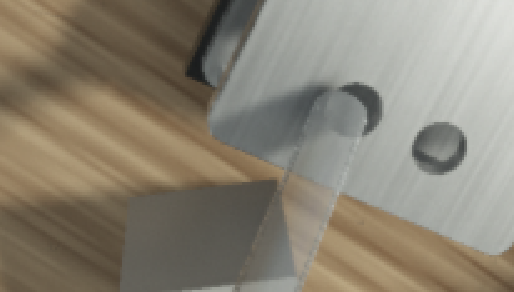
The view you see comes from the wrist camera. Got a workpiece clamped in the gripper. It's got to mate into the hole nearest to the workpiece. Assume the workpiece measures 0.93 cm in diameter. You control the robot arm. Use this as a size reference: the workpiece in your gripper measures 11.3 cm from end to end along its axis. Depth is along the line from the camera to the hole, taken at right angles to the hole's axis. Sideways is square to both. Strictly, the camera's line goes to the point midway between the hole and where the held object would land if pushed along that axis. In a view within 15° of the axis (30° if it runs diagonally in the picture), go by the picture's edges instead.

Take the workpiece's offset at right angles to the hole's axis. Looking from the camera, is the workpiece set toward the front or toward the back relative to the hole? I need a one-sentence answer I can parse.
It is set toward the front.
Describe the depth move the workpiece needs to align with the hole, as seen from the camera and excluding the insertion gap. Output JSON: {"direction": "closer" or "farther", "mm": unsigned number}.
{"direction": "farther", "mm": 1.9}
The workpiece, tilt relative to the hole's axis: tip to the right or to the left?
Right
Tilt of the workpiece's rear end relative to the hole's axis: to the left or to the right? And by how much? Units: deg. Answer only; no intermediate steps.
29° left
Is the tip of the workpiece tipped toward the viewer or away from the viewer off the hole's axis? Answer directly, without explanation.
Toward
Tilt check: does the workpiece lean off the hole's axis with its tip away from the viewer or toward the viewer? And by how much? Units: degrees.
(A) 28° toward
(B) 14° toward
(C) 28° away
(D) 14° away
B
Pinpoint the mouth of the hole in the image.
(354, 110)
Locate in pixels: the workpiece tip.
(340, 111)
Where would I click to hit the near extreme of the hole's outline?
(344, 85)
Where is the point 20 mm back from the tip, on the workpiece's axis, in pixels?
(307, 194)
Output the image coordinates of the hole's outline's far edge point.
(364, 135)
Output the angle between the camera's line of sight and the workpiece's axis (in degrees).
45
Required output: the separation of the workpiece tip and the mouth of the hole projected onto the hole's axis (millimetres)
2.6
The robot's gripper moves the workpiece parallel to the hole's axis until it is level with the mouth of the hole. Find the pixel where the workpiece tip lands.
(338, 106)
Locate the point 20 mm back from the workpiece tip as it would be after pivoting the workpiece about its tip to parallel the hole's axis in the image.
(358, 156)
